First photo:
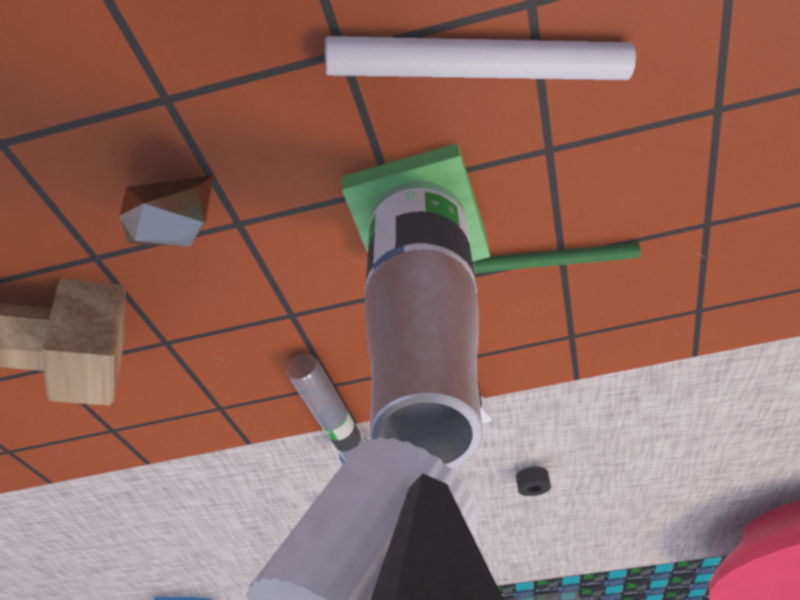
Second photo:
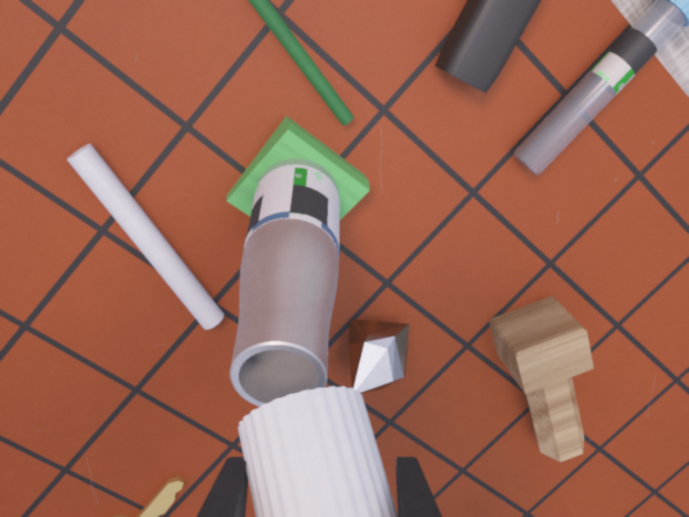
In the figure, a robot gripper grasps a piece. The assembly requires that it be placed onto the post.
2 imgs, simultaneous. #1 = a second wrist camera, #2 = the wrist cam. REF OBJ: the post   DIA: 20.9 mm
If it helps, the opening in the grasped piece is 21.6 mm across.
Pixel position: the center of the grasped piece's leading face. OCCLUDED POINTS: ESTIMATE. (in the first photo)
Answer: [411, 493]
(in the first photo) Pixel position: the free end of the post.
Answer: [426, 436]
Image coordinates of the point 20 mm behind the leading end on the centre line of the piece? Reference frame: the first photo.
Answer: [354, 581]
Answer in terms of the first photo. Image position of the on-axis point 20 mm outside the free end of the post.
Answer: [430, 525]
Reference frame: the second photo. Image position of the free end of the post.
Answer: [278, 378]
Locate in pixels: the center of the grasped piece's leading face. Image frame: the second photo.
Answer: [301, 413]
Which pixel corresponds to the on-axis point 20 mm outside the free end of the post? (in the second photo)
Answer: [270, 455]
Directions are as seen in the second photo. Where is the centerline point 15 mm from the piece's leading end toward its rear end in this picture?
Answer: [319, 486]
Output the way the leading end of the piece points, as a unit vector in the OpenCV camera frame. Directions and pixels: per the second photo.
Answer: [-0.26, -0.84, 0.48]
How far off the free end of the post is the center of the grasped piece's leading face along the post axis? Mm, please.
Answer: 9.6 mm
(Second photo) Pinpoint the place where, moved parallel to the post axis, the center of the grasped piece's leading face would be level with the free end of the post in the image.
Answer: [303, 378]
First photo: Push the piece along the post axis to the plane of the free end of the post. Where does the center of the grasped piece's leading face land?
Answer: [411, 453]
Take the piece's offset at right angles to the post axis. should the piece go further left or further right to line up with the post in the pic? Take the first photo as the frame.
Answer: further right
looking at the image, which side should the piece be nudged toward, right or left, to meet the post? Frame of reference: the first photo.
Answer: right
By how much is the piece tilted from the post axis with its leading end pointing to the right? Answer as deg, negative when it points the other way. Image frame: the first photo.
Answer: +28
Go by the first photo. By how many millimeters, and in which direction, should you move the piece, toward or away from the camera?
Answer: 4.4 mm toward the camera
